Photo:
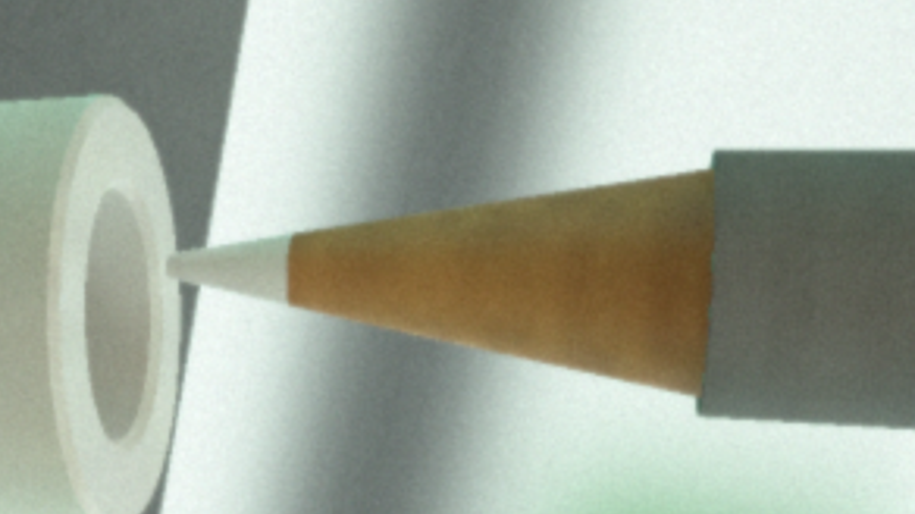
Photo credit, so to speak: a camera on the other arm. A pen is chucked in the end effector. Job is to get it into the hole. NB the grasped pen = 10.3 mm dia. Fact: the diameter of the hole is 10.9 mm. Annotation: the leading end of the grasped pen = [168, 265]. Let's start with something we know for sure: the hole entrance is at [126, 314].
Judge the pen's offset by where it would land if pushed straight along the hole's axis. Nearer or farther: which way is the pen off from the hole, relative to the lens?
Farther
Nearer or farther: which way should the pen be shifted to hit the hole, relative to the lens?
Nearer
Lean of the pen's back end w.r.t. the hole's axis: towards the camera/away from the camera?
away
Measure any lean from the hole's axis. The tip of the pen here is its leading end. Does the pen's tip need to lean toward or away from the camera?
It needs to lean away from the camera.
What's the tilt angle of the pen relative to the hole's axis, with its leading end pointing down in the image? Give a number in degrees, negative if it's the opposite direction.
-3.3
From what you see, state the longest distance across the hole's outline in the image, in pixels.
253
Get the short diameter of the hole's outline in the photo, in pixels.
72
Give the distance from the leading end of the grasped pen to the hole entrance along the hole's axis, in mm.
1.6
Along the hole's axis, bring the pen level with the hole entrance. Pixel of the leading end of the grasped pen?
[133, 266]
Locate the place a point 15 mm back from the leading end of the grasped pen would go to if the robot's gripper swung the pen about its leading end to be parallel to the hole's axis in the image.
[542, 256]
